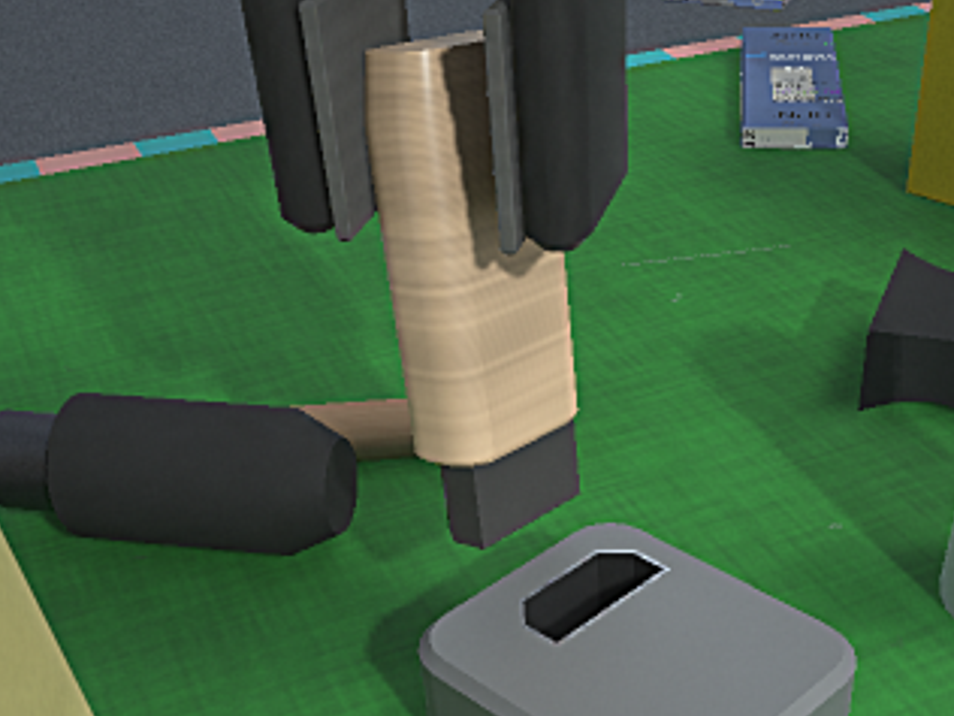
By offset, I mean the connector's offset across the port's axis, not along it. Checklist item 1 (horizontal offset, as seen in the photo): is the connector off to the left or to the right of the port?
Left
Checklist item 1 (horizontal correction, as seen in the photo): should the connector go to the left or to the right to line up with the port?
Right
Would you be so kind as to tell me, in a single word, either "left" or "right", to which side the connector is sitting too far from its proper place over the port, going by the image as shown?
left
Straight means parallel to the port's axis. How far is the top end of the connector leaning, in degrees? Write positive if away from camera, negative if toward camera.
+11.3°
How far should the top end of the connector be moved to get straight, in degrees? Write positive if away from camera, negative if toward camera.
-11.3°
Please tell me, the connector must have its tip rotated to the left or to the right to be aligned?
To the left.
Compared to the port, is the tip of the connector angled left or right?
Right.
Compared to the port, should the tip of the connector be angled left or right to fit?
Left.
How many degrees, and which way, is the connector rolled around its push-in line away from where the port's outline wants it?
6.7° counterclockwise.
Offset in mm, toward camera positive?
-8.0 mm
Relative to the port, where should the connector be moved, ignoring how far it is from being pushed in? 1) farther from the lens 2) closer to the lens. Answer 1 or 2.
2
